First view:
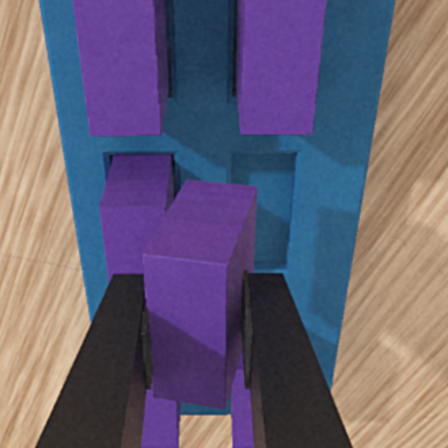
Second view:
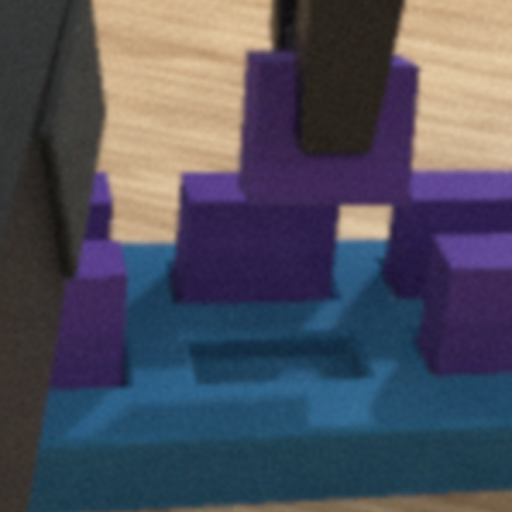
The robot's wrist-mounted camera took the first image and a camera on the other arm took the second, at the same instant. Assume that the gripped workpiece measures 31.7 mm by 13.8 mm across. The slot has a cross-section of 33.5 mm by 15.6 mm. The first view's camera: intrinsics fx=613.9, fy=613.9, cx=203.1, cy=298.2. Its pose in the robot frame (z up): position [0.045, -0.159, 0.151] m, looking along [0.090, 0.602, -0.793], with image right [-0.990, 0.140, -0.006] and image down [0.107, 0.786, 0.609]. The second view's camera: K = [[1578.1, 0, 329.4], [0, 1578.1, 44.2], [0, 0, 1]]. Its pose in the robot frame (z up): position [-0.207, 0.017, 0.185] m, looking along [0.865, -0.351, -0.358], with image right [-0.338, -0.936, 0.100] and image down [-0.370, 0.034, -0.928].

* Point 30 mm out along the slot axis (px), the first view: (271, 288)
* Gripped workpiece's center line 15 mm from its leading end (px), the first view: (204, 294)
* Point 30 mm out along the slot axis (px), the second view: (290, 219)
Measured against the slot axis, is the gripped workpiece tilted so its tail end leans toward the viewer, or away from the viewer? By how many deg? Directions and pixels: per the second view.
13° away
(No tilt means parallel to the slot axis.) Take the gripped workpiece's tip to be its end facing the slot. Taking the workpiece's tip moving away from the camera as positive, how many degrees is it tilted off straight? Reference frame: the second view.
-13°
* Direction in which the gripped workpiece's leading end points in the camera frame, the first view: [0.23, -0.58, 0.78]
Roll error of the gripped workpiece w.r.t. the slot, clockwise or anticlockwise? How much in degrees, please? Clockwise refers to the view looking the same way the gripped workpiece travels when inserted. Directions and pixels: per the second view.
0°
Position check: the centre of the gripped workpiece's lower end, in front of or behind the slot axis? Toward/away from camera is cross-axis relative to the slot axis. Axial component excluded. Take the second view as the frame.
Behind
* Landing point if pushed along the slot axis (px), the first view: (219, 187)
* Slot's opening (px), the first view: (261, 217)
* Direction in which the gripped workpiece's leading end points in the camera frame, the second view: [-0.07, 0.99, 0.14]
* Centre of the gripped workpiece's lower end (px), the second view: (322, 197)
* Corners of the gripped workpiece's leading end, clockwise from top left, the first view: (186, 179), (257, 185), (251, 318), (190, 310)
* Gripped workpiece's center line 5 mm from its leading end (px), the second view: (324, 172)
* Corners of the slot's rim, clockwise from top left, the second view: (186, 336), (350, 331), (368, 374), (197, 380)
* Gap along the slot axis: 29 mm
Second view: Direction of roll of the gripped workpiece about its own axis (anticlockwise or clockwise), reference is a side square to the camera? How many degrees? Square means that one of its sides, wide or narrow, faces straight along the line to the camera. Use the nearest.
14° anticlockwise
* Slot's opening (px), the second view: (276, 355)
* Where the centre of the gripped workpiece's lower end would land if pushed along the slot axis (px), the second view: (308, 325)
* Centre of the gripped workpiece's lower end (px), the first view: (221, 253)
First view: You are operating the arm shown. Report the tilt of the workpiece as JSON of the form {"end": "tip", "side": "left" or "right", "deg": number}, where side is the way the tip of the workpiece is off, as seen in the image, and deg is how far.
{"end": "tip", "side": "right", "deg": 13}
